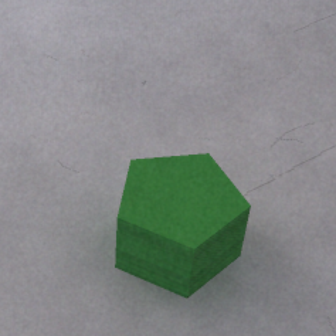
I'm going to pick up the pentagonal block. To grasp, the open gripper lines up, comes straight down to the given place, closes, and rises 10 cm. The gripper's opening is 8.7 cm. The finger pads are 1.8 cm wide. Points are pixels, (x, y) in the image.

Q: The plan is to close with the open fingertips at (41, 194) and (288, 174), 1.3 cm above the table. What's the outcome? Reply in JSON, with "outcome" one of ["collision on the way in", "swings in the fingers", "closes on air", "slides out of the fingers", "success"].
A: {"outcome": "success"}
